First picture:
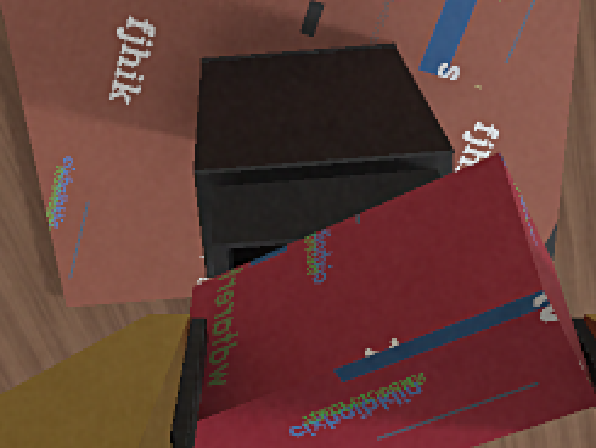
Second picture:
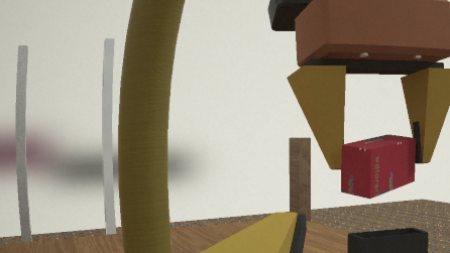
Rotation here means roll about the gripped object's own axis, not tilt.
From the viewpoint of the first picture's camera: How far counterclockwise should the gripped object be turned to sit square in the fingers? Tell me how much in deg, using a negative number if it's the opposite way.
-30
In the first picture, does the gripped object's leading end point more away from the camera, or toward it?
Away
